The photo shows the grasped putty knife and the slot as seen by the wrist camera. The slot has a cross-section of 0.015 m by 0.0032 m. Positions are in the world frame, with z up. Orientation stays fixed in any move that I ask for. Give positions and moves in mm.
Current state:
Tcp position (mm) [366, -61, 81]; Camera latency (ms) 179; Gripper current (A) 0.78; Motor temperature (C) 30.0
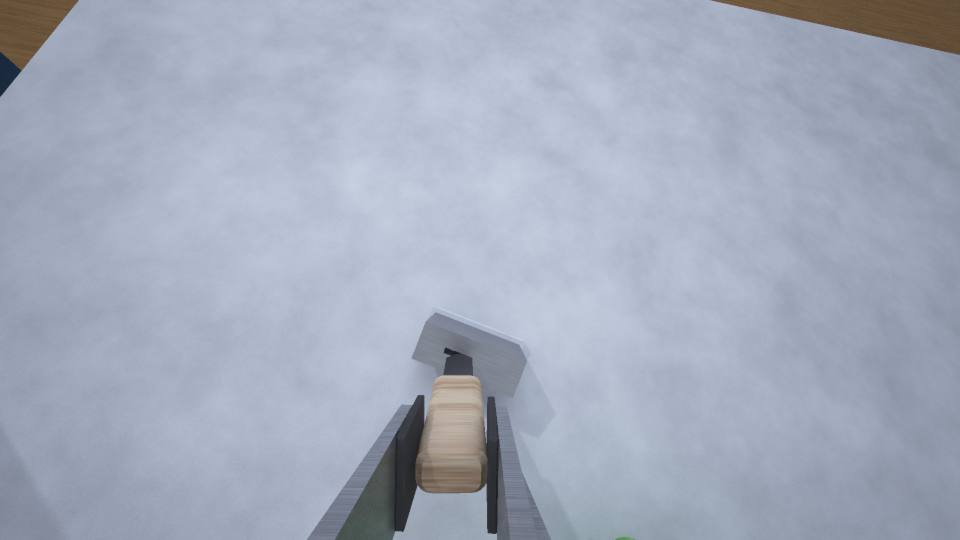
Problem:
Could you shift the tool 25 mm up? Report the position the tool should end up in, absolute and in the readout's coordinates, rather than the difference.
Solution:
[366, -61, 106]
